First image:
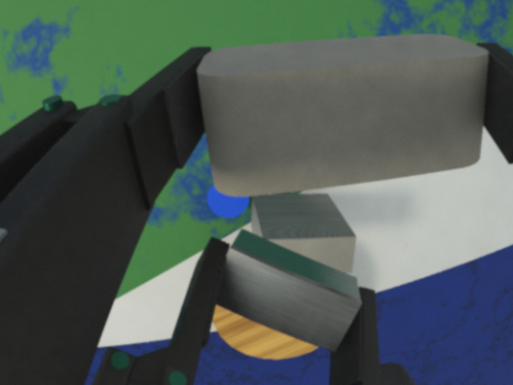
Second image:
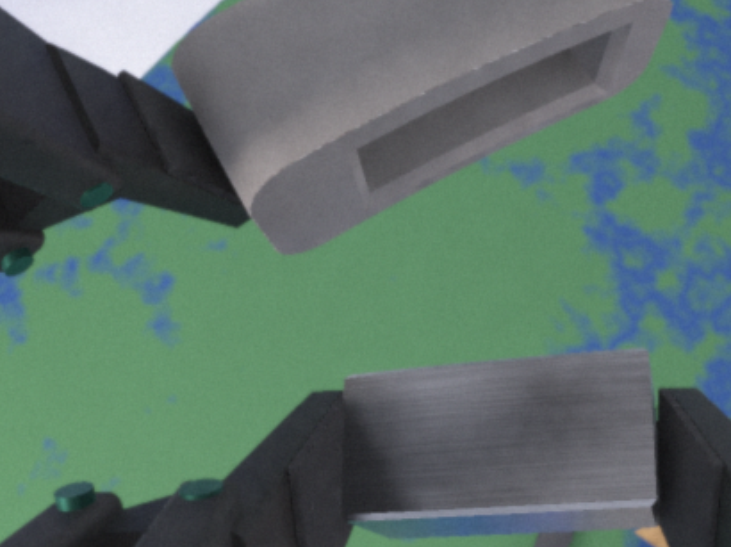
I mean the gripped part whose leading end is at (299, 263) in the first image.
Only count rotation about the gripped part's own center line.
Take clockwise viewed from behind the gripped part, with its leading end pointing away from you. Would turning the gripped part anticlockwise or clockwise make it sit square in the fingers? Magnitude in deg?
13° clockwise
